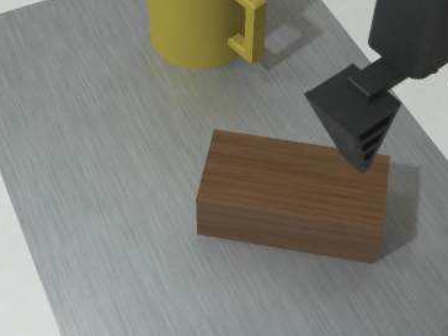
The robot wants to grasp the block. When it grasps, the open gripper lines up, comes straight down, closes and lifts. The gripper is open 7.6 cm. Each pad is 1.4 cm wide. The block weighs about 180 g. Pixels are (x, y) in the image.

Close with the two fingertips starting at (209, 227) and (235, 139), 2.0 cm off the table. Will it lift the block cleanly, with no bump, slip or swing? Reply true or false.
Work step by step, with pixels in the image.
Way in: clear.
The fingers overlap it by 2.2 cm from their tips.
Width at the pads: 5.8 cm
Once gripped, the pads press on it head-on.
Weight: about 180 g
Center of mass: (292, 195), 4.8 cm horizontally from the middle of where it's gripped
The pads can hold that.
Answer: true
